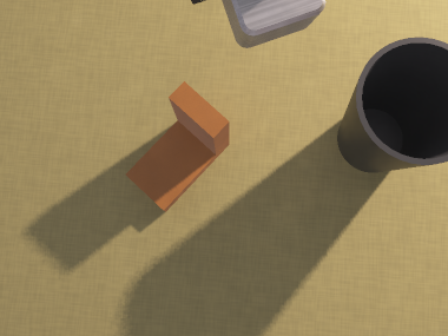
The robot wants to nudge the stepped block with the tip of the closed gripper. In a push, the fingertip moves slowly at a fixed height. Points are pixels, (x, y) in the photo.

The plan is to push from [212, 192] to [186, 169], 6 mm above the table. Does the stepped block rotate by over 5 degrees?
Yes
